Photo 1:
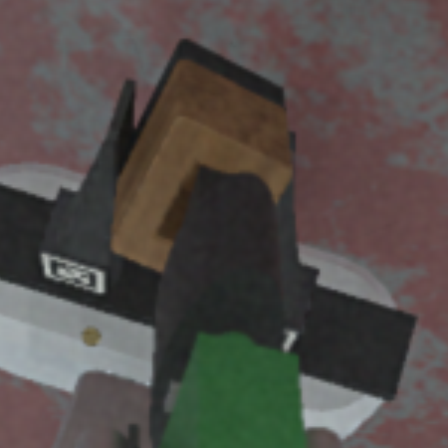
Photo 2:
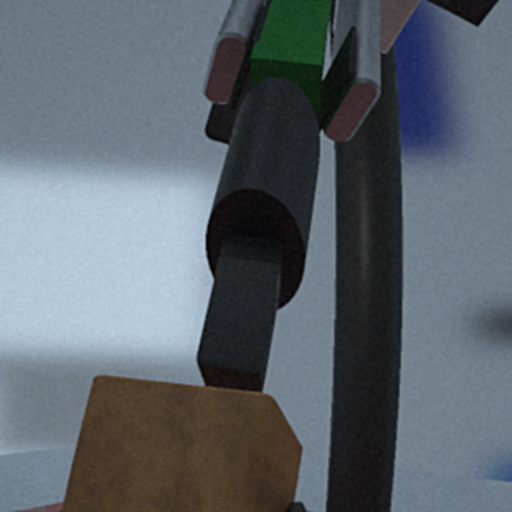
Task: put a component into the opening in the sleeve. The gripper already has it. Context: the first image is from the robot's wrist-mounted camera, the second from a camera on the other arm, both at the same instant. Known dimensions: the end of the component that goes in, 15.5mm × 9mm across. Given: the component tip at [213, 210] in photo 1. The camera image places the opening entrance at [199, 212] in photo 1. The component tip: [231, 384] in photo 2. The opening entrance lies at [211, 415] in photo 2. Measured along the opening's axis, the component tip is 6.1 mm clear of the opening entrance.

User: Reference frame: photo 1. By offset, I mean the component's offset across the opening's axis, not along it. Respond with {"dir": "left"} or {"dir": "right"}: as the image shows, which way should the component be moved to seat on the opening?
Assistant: {"dir": "left"}
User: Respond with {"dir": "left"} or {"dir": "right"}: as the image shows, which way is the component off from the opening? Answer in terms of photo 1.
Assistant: {"dir": "right"}
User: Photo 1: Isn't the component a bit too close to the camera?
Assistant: Yes
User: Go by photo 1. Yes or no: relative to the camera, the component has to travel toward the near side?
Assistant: No
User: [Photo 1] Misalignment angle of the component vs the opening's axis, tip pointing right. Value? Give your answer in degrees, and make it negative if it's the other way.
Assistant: 0
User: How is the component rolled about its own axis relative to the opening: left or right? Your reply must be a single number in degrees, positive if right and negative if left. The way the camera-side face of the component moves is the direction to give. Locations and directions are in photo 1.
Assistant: -11
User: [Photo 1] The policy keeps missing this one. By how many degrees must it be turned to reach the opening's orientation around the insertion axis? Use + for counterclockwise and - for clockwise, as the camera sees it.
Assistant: -11°
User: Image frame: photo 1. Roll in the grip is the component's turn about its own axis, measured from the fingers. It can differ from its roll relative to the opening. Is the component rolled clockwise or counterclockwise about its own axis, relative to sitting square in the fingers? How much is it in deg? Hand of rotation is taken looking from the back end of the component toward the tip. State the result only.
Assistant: 16° clockwise
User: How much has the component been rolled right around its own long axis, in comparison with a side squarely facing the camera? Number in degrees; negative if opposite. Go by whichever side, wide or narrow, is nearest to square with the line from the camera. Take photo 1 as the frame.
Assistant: 16
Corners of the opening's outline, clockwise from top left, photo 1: [195, 164], [244, 186], [202, 257], [155, 236]
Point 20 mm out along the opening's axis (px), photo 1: [198, 278]
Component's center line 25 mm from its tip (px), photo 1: [213, 298]
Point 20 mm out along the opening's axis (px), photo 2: [238, 286]
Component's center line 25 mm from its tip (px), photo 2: [259, 242]
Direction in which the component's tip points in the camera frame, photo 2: [-0.18, 0.94, -0.29]
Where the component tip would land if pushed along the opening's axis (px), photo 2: [223, 424]
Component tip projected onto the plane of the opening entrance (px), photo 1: [213, 192]
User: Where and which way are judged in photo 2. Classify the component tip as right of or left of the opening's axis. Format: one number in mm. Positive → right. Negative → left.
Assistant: 2
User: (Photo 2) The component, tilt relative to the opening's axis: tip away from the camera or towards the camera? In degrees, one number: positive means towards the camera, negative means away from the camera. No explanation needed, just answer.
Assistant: 0
